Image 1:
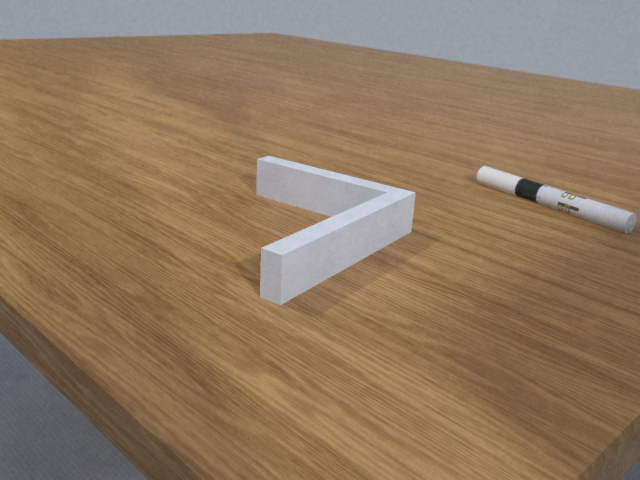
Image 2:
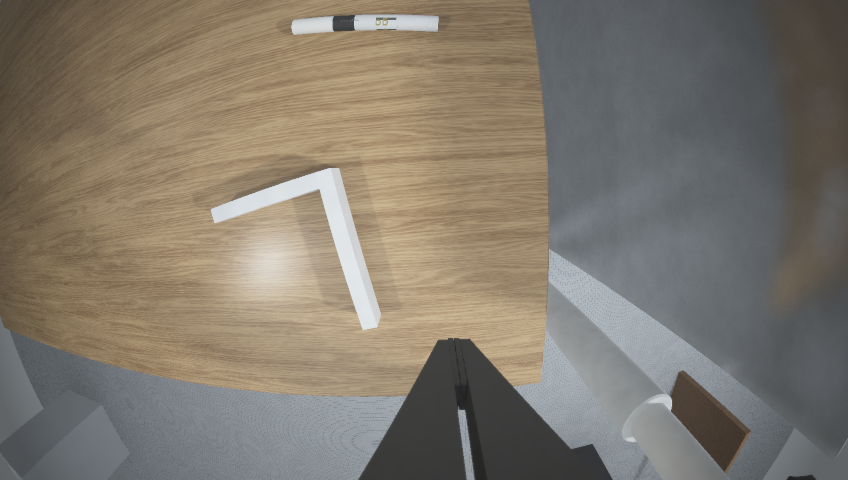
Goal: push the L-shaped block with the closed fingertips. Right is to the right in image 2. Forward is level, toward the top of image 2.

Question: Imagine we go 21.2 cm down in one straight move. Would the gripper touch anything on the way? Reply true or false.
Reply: true
